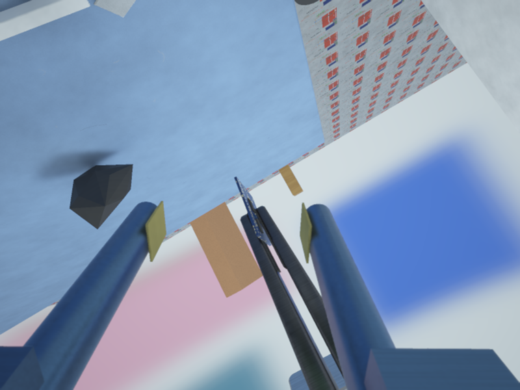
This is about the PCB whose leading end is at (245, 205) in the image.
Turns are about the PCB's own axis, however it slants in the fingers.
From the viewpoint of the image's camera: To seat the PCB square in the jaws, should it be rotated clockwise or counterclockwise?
Counterclockwise
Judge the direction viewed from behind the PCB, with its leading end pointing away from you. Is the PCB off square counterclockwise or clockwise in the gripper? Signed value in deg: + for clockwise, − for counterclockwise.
-6
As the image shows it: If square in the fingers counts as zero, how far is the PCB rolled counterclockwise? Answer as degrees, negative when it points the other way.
-6
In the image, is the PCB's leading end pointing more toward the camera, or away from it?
Toward
